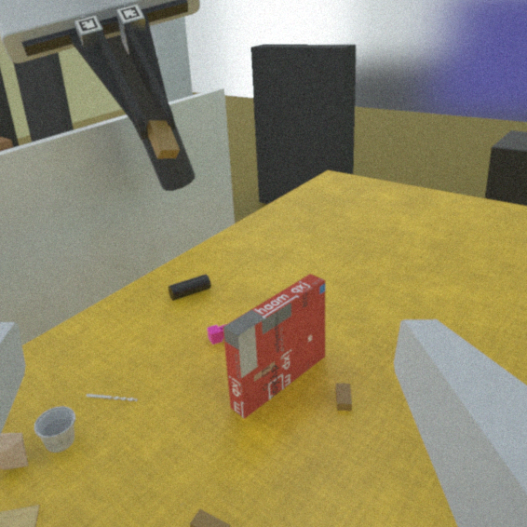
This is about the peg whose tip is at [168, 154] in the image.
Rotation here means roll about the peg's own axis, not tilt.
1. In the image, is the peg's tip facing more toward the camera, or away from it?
Toward
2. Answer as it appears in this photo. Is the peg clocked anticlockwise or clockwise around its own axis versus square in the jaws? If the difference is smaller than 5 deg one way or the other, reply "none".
Clockwise
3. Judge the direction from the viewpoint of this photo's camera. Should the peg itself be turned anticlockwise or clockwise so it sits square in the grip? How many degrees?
Anticlockwise, 22.5 deg
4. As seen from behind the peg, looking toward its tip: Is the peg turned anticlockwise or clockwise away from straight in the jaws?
Anticlockwise
